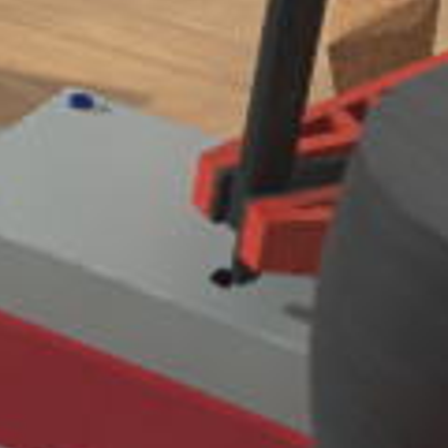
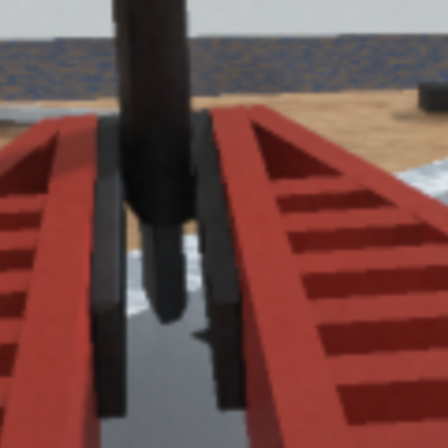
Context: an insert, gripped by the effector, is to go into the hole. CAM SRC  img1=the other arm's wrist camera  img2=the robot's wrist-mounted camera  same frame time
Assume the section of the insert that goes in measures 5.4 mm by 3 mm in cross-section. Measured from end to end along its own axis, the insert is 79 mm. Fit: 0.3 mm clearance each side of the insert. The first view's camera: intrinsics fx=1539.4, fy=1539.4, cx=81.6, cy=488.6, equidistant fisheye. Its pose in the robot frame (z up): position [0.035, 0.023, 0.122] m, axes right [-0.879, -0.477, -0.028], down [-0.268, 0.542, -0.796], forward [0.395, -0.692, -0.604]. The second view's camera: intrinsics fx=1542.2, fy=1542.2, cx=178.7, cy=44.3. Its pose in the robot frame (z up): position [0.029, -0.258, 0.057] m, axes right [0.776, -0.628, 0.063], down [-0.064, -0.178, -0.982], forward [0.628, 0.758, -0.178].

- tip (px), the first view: [243, 281]
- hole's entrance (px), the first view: [224, 277]
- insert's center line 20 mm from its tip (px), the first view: [266, 163]
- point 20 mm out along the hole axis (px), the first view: [246, 162]
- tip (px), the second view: [167, 315]
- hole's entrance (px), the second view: [225, 338]
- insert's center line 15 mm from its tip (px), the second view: [157, 152]
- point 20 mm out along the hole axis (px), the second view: [215, 121]
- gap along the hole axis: 0.003 m
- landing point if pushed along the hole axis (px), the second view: [169, 342]
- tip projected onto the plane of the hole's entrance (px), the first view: [240, 295]

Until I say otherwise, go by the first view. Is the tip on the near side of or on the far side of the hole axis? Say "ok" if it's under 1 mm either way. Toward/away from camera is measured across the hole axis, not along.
near side

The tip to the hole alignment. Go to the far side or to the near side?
far side

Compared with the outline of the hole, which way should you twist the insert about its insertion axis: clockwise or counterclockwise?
Twist it counterclockwise.
